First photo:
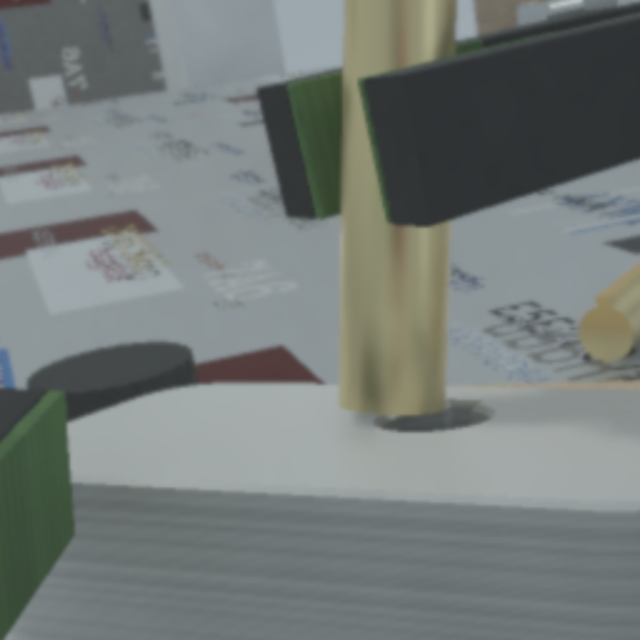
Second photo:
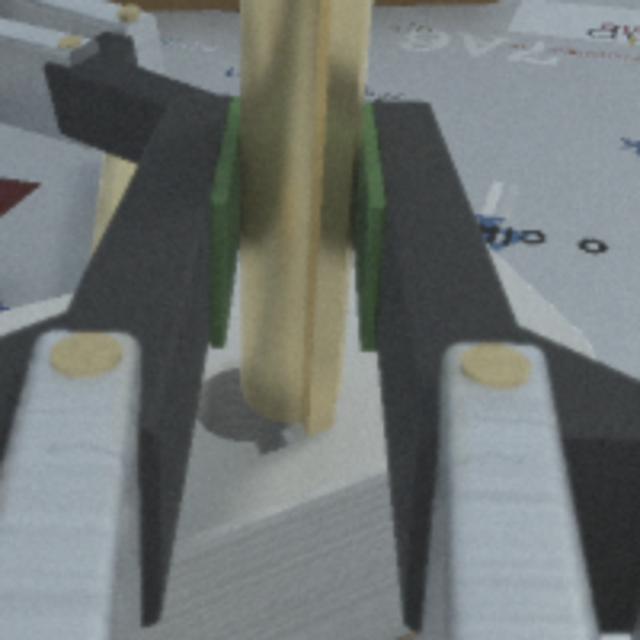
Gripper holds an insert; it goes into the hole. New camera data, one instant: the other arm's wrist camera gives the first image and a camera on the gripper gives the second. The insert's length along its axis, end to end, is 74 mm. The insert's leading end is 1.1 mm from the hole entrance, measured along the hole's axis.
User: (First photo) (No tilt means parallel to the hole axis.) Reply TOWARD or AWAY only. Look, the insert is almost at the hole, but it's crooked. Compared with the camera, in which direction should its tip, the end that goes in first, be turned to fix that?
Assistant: AWAY

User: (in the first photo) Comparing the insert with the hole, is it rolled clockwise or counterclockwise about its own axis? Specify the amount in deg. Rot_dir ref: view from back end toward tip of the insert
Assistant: Clockwise, 2°

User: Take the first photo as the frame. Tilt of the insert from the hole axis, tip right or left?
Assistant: Left

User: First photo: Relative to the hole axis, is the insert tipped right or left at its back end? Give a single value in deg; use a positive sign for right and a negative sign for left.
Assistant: +6

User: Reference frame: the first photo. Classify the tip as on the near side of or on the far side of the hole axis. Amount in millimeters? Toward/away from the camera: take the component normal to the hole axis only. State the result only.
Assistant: Far side, 3.3 mm
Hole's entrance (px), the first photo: (434,417)
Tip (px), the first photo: (392,405)
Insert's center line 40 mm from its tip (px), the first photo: (399,66)
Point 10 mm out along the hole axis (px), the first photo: (428,335)
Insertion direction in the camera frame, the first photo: [0.07, 0.97, 0.25]
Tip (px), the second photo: (291,382)
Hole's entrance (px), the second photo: (246,398)
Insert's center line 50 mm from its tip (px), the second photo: (303,53)
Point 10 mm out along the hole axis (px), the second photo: (248,337)
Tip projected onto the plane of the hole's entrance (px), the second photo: (291,388)
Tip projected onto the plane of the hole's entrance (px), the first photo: (393,414)
